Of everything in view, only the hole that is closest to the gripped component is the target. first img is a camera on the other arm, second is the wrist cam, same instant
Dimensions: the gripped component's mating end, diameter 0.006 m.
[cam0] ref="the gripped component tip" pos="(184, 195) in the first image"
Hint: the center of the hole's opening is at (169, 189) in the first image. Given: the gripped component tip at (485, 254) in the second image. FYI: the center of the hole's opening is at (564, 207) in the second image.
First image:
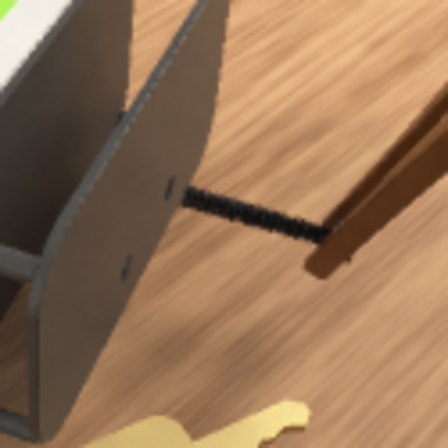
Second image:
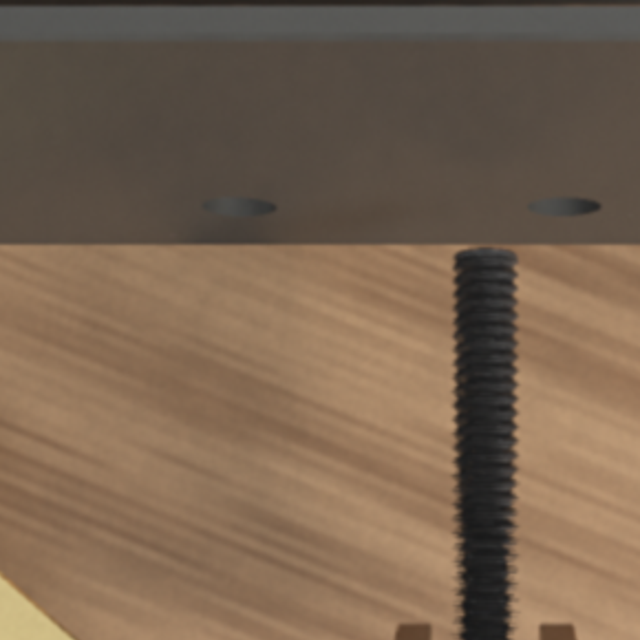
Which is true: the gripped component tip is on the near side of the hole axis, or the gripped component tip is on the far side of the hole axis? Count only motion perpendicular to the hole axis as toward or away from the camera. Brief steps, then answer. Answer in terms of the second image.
The second image: tip at (485, 254), hole at (564, 207)
The first image: tip at (184, 195), hole at (169, 189)
Let g be the gap along the axis, d the offset away from the second image's camera, and s the offset to the right in the second image
s ≈ -7.2 mm
In the second image it looks 4.1 mm out along the axis: 0.97 g + 0.25 d + 0.01 s = 4.1
In the first image it looks 0.4 mm across the axis (down is positive): 0.72 d - 0.69 s = 0.4
Solving: g = 5.9 mm, d = -6.3 mm
=> near side
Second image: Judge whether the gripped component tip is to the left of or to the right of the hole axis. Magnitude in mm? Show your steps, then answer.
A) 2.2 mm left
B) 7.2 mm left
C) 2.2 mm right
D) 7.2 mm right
Tip at (485, 254), hole at (564, 207)
Gap along the axis ≈ 6.0 mm
Pushed straight in, it lands at (485, 189)
Its miss has a component of 78.9 px left
Scale that way ≈ 11.02 px/mm
Offset = 78.9 / 11.02 = 7.2 mm
=> B
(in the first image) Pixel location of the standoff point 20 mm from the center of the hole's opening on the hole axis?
(245, 211)
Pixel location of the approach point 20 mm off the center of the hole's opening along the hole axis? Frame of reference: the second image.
(566, 421)
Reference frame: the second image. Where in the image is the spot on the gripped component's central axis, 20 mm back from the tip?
(485, 480)
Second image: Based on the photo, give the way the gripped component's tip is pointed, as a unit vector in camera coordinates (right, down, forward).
[0.00, -0.98, 0.21]
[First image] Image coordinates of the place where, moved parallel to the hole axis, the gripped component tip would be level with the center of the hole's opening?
(161, 188)
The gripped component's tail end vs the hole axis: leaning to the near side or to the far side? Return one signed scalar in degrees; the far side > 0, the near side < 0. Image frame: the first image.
0
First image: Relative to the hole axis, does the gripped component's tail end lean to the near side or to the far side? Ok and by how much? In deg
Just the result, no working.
0°
